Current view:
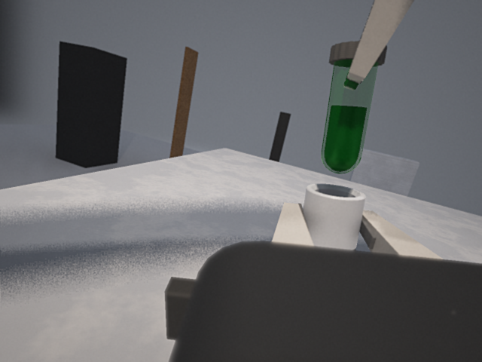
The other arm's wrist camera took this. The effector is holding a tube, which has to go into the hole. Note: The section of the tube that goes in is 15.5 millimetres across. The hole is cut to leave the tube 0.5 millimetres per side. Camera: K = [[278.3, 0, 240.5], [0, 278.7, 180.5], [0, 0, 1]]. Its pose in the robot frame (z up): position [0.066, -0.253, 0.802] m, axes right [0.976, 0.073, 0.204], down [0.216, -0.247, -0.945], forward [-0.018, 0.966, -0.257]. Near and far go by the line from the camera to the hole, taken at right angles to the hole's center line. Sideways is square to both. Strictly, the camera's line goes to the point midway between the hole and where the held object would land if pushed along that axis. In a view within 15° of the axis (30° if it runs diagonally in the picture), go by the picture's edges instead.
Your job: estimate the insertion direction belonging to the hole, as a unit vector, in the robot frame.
[0.13, -0.02, -0.99]
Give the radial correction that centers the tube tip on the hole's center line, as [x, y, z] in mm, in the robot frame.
[0.1, 0.0, 0.0]
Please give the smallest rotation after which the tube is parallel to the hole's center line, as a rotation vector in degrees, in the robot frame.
[0, 0, 0]
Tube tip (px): (337, 173)
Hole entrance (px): (335, 190)
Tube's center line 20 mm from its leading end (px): (346, 123)
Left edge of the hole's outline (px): (315, 187)
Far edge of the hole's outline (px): (335, 186)
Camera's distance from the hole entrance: 12.2 cm
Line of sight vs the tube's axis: 80.1°
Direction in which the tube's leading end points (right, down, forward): [-0.08, 0.97, 0.24]
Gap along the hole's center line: 7.4 mm
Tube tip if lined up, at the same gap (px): (338, 173)
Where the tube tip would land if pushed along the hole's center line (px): (335, 190)
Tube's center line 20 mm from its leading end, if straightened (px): (346, 123)
